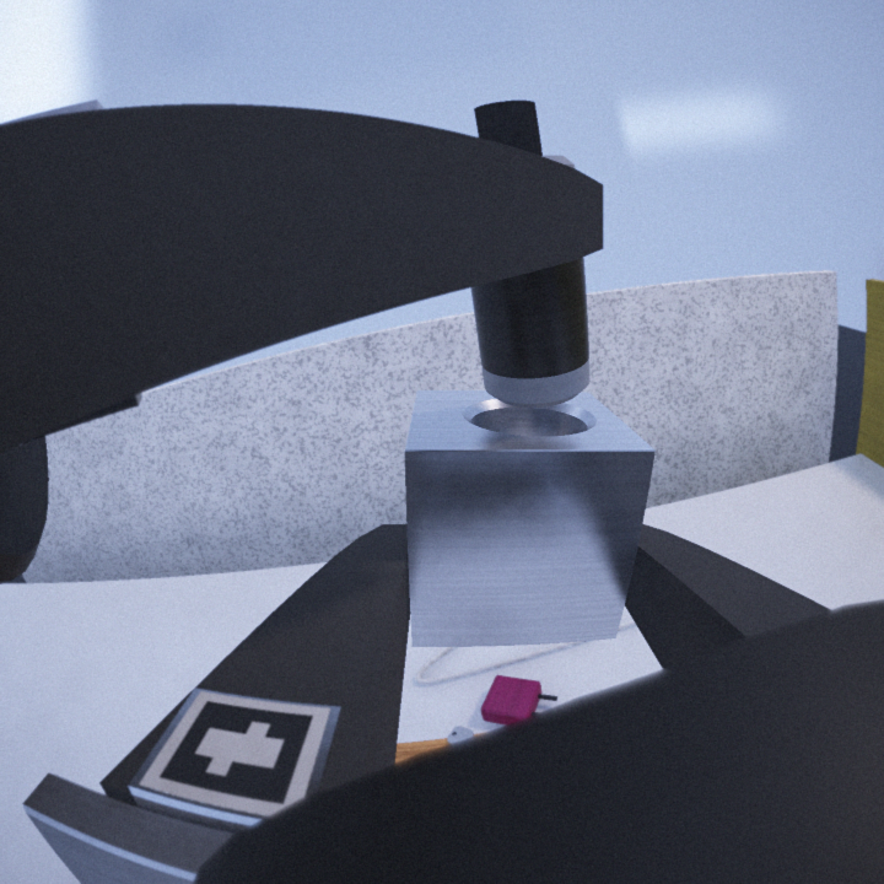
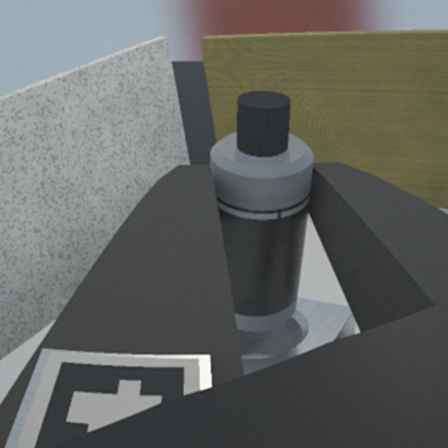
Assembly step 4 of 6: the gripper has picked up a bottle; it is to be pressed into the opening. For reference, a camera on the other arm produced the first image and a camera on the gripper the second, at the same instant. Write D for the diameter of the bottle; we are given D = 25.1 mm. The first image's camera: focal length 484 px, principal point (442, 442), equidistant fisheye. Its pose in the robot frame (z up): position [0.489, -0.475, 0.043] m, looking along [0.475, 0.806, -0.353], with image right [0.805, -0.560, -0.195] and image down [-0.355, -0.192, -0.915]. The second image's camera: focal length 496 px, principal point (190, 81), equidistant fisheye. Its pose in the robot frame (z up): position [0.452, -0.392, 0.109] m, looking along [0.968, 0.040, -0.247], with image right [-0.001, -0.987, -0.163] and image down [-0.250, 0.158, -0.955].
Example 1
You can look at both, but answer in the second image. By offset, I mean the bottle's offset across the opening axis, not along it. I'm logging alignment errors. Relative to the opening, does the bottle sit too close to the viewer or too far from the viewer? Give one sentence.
It sits too far from the viewer.
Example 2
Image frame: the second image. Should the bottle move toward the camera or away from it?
toward
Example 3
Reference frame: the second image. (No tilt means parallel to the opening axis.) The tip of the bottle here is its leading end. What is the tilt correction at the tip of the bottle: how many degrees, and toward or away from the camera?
13° toward the camera
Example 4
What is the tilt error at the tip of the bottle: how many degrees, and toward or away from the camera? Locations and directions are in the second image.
13° away from the camera
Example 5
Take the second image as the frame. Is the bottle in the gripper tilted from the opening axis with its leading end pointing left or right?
left
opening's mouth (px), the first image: (529, 414)
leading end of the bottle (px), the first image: (537, 387)
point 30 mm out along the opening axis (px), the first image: (534, 286)
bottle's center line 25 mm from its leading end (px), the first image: (528, 284)
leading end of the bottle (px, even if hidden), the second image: (253, 305)
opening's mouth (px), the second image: (254, 327)
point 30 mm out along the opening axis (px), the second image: (251, 235)
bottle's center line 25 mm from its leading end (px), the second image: (257, 238)
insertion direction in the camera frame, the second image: [0.07, 0.99, 0.07]
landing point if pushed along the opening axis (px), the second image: (253, 323)
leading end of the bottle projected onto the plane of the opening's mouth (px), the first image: (536, 413)
